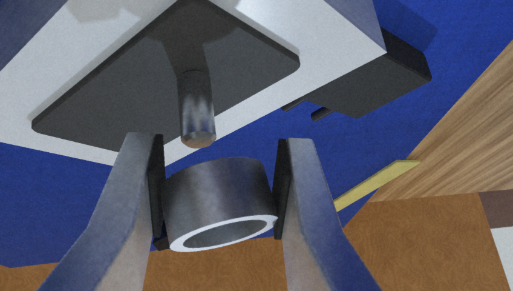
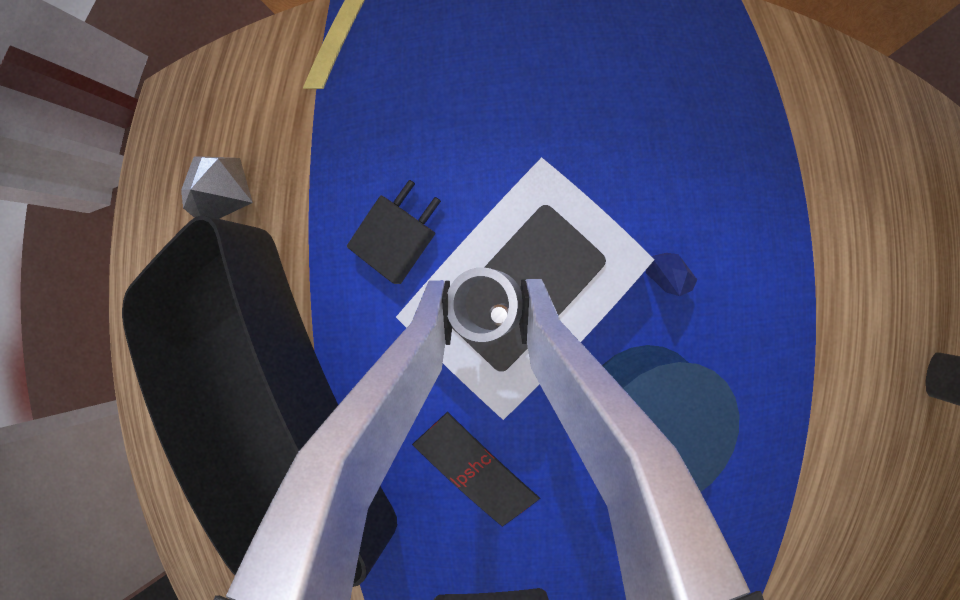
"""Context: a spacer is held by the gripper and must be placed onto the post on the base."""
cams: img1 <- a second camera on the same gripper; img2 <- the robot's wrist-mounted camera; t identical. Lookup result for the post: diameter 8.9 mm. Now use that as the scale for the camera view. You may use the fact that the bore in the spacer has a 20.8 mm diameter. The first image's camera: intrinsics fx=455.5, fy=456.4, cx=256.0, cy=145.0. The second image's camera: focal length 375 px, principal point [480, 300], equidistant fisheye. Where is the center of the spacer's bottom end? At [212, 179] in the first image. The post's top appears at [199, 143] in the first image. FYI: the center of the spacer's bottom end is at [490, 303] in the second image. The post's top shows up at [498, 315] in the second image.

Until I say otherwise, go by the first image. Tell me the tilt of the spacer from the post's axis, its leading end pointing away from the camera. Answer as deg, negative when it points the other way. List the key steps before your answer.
Leading end at [212, 179]
10 mm back along its center line: [221, 217]
If it were straight, that would be at [216, 217]
The difference has a component of 0.0 px away from the camera
At about 1.06 px/mm, that's 0.0 / 1.06 = 0.0 mm
Its rear end leans asin(0.0 / 10) = 0° that way
So: 0
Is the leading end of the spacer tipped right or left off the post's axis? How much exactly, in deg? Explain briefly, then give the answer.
Leading end at [212, 179]
10 mm back along its center line: [221, 217]
If it were straight, that would be at [216, 217]
The difference has a component of 5.4 px right
At about 4.12 px/mm, that's 5.4 / 4.12 = 1.3 mm
Its rear end leans asin(1.3 / 10) = 7° that way, so its leading end points left
So: 7° left
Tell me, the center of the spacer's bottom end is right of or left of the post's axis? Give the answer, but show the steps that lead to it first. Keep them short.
Leading end at [212, 179], post at [199, 143]
Gap along the axis ≈ 8.0 mm
Pushed straight on, it lands at [209, 150]
Its miss has a component of 9.9 px right
Scale that way ≈ 3.96 px/mm
Offset = 9.9 / 3.96 = 2.5 mm
So: right
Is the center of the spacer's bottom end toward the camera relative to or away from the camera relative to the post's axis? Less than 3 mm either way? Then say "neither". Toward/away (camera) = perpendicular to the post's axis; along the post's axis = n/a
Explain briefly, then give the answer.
Leading end at [212, 179], post at [199, 143]
Gap along the axis ≈ 8.0 mm
Pushed straight on, it lands at [209, 150]
Its miss has a component of 8.0 px away from the camera
Scale that way ≈ 1.59 px/mm
Offset = 8.0 / 1.59 = 5.0 mm
So: away
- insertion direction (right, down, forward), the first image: [-0.13, -0.91, 0.39]
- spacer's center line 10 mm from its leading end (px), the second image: [483, 304]
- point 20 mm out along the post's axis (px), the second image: [493, 318]
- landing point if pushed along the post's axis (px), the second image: [492, 303]
